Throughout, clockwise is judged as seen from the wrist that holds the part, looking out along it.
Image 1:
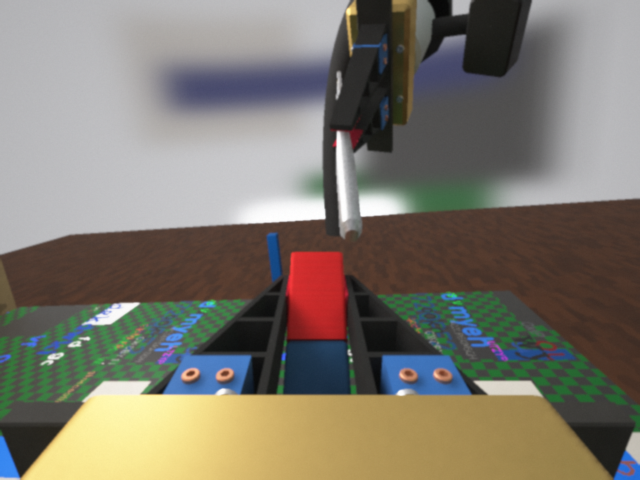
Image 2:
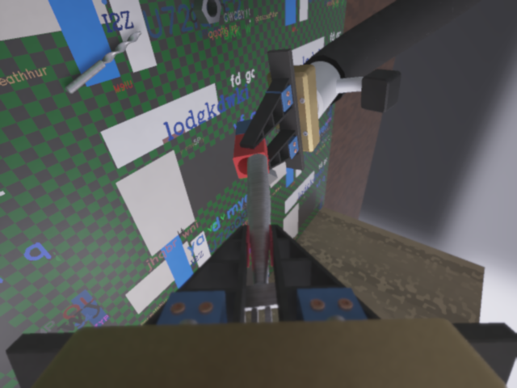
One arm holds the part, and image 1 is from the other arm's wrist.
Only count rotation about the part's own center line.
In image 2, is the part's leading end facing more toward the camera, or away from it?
away
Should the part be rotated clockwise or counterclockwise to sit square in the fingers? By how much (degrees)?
clockwise, 10°
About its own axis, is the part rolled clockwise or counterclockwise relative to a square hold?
counterclockwise
